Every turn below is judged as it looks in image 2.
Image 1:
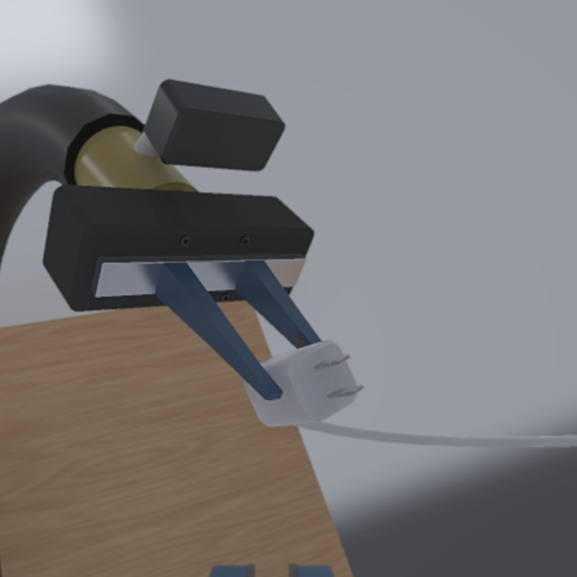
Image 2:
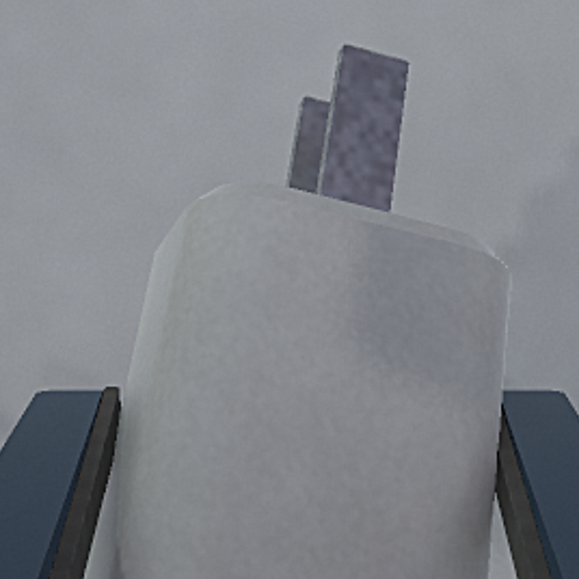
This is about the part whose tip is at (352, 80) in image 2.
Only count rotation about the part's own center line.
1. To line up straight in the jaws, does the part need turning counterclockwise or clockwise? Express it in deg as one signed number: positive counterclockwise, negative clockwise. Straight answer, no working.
16

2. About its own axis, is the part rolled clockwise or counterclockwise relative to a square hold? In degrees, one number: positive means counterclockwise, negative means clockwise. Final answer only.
-16
